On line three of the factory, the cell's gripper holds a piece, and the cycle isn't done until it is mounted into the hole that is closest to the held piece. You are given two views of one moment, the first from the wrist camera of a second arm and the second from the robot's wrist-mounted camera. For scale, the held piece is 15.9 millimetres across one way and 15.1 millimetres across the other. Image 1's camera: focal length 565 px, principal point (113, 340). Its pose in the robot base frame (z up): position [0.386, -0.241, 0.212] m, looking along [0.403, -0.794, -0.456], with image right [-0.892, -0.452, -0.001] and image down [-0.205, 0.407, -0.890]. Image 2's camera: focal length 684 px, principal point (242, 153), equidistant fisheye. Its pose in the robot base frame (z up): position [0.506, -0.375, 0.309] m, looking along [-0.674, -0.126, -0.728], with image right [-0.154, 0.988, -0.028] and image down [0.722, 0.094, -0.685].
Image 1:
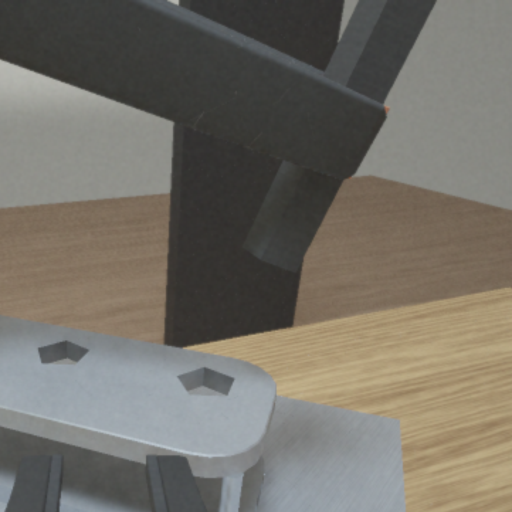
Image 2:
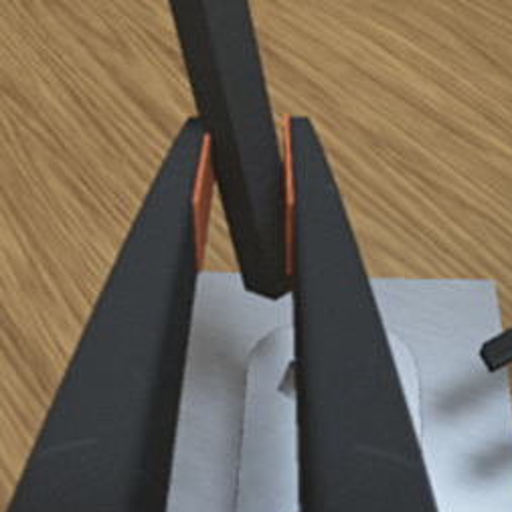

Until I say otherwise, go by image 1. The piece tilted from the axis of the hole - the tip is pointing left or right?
left
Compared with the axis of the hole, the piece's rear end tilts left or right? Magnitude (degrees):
right, 19 degrees
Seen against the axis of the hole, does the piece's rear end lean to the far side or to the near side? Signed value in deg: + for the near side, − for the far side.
-9
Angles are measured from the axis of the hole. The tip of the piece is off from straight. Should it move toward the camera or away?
away
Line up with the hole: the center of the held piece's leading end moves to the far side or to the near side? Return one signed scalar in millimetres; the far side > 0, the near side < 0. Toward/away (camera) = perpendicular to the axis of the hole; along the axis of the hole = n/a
-7.9
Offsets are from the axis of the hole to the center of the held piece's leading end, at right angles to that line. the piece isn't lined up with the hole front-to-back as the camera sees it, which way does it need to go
forward, toward the camera
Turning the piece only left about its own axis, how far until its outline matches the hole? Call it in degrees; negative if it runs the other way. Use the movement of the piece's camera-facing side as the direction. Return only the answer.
3
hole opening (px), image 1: (206, 382)
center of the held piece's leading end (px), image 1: (271, 259)
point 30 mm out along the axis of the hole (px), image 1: (214, 283)
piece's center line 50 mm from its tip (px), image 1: (370, 61)
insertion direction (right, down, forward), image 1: [0.00, 0.89, 0.46]
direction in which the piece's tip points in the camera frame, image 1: [-0.35, 0.86, 0.36]
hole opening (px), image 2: (307, 382)
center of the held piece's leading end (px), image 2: (275, 279)
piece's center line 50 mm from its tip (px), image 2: (233, 100)
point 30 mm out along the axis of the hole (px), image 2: (313, 333)
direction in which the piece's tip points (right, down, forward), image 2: [0.21, 0.86, 0.46]
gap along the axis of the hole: 34.8 mm
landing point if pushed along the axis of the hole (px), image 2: (274, 343)
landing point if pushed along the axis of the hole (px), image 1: (256, 374)
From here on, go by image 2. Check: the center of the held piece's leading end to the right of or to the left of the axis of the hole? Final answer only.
left
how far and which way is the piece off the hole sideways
10.2 mm left
